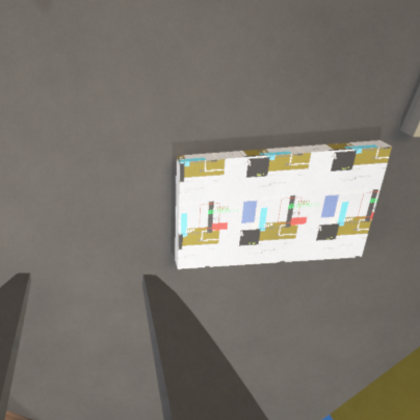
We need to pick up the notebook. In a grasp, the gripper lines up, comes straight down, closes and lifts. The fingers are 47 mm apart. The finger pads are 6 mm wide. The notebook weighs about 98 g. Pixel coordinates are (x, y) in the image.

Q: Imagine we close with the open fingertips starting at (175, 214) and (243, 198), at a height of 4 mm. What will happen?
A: A finger hits the notebook on the way in.
